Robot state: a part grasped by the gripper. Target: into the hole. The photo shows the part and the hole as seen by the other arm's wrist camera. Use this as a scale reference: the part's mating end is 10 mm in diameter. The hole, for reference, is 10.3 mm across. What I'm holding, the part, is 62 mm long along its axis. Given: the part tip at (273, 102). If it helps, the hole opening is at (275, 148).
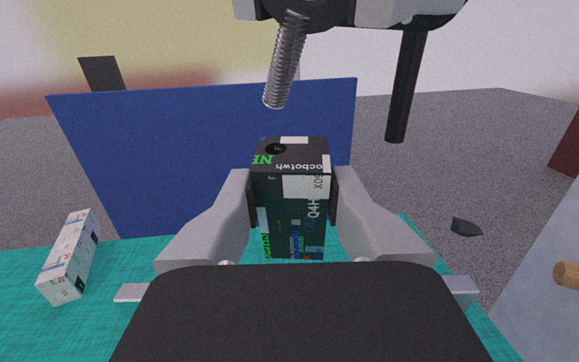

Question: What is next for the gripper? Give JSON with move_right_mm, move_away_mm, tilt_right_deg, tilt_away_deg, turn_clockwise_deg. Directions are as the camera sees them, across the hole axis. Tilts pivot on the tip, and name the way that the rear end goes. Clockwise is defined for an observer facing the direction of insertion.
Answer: {"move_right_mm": -0.9, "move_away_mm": -2.1, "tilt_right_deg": -17, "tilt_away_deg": 13, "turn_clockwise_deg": 0}
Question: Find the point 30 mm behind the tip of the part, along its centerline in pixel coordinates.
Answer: (294, 25)
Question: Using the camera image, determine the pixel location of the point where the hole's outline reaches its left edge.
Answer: (264, 149)
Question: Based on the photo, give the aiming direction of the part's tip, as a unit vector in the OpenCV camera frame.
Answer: [-0.28, 0.59, 0.76]
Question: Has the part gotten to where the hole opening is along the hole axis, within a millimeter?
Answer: No
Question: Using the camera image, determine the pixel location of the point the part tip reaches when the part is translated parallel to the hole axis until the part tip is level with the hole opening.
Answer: (277, 146)
